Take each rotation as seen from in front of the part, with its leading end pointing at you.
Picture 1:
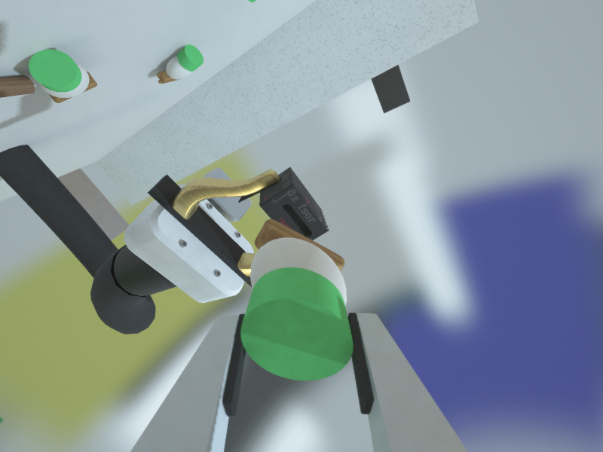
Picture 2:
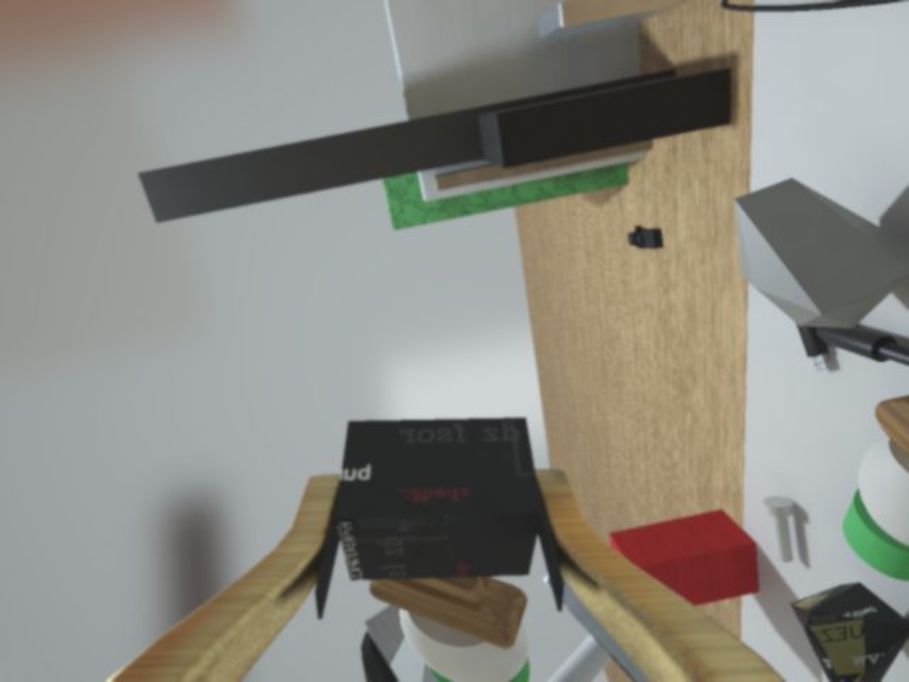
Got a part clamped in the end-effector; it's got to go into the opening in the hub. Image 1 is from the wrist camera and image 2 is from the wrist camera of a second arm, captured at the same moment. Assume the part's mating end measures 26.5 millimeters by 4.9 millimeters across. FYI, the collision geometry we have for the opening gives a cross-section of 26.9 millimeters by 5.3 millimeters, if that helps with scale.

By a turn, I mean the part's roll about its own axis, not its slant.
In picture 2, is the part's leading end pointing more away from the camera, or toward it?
toward
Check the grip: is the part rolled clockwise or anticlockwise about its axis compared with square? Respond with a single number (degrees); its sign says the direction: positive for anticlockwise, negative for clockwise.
30
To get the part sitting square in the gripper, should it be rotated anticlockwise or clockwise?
clockwise
